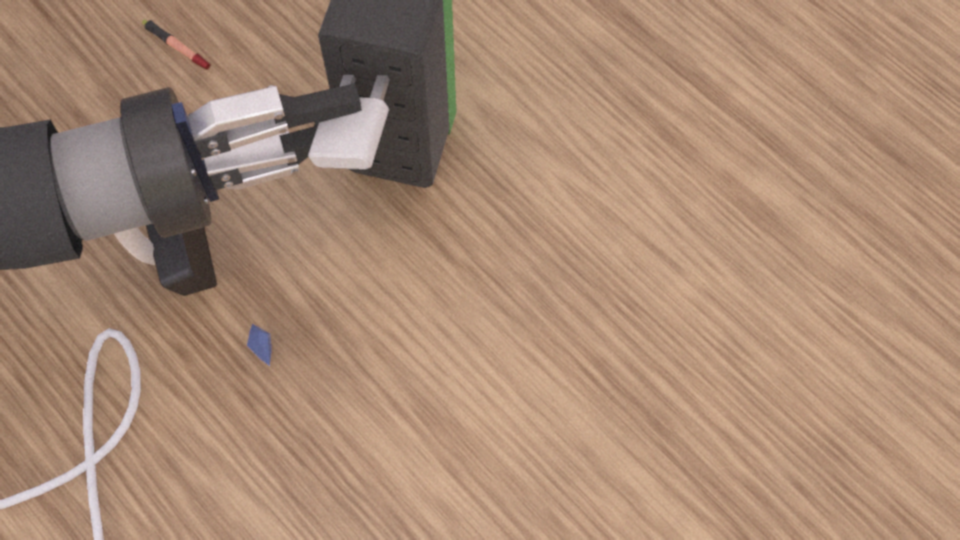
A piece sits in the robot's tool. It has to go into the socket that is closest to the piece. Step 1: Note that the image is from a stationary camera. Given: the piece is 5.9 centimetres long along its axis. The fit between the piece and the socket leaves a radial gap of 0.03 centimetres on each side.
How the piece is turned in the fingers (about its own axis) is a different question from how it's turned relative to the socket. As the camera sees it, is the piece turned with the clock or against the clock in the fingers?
against
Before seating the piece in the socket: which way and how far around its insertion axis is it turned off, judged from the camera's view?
counterclockwise 18°
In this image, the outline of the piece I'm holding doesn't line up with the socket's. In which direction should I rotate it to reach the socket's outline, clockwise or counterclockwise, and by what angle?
Clockwise, 18°.
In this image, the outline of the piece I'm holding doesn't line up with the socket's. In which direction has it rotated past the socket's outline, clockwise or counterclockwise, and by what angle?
Counterclockwise, 18°.
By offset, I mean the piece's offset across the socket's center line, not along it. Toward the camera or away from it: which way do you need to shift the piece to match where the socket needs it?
Toward
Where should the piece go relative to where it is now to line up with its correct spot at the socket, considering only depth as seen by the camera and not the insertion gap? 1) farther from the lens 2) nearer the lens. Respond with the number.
2
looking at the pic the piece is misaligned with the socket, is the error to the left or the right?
to the left
